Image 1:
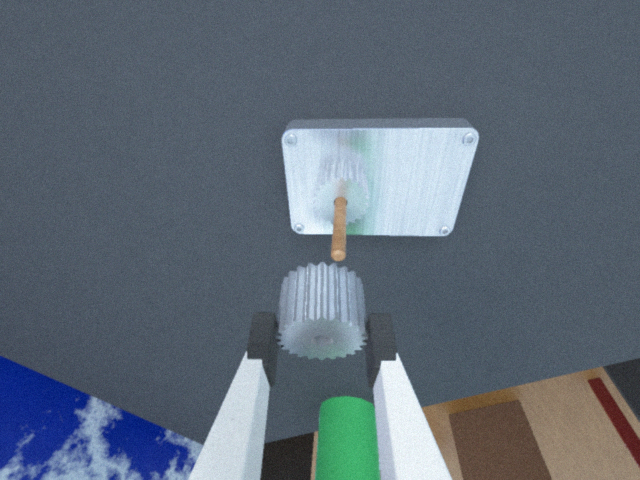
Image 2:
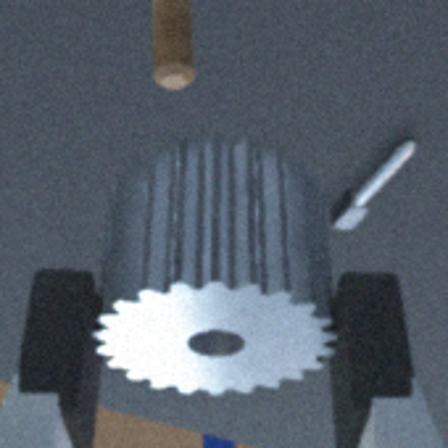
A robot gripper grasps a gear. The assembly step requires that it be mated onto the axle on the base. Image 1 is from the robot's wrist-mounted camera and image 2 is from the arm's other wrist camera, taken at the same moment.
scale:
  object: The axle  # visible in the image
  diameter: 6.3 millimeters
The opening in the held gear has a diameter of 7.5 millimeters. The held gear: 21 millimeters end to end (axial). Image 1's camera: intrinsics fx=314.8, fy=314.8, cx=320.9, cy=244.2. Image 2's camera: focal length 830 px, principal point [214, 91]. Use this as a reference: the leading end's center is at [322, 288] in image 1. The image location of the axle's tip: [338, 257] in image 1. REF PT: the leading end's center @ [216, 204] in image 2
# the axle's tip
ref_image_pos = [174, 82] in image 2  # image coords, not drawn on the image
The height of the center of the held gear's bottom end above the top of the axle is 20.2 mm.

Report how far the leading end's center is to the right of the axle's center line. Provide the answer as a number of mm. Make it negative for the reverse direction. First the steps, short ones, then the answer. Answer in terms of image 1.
Leading end at [322, 288], axle at [338, 257]
Gap along the axis ≈ 20.2 mm
Pushed straight on, it lands at [325, 253]
Its miss has a component of 12.9 px to the left
Scale that way ≈ 2.34 px/mm
Offset = 12.9 / 2.34 = 5.5 mm
So: -5.5
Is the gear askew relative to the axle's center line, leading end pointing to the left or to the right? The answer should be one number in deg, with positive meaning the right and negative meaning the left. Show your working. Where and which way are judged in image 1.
Leading end at [322, 288]
20 mm back along its center line: [321, 337]
If it were straight, that would be at [318, 333]
The difference has a component of 3.9 px to the right
At about 3.02 px/mm, that's 3.9 / 3.02 = 1.3 mm
Its back end leans asin(1.3 / 20) = 4° that way, so its leading end points to the left
So: -4
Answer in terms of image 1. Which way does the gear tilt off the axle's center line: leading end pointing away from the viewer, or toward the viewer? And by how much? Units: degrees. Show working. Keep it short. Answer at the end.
Leading end at [322, 288]
20 mm back along its center line: [321, 337]
If it were straight, that would be at [318, 333]
The difference has a component of 4.8 px away from the viewer
At about 1.78 px/mm, that's 4.8 / 1.78 = 2.7 mm
Its back end leans asin(2.7 / 20) = 8° that way, so its leading end points toward the viewer
So: 8 degrees toward
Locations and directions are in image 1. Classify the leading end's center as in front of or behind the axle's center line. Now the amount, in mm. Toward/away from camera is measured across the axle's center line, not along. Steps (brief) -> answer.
Image 1: leading end at [322, 288], axle at [338, 257]
Image 2: leading end at [216, 204], axle at [174, 82]
Let g be the gap along the axis, d the offset away from image 1's camera, and s the offset to the right in image 1
s ≈ -5.5 mm
In image 1 it looks 11.7 mm out along the axis: 0.66 g + 0.75 d + 0.02 s = 11.7
In image 2 it looks 17.6 mm out along the axis: 0.81 g - 0.59 d = 17.6
Solving: g = 20.2 mm, d = -2.1 mm
So: 2.1 mm in front
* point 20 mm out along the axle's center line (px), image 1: [336, 292]
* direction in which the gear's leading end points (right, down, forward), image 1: [0.01, -0.73, 0.68]
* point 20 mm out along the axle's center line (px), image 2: [177, 197]
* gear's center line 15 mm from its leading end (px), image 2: [215, 299]
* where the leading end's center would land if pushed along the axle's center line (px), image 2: [209, 89]
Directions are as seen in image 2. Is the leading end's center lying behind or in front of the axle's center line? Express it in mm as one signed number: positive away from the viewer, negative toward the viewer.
2.3
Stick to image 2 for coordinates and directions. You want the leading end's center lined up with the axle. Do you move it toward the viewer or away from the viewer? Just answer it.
toward
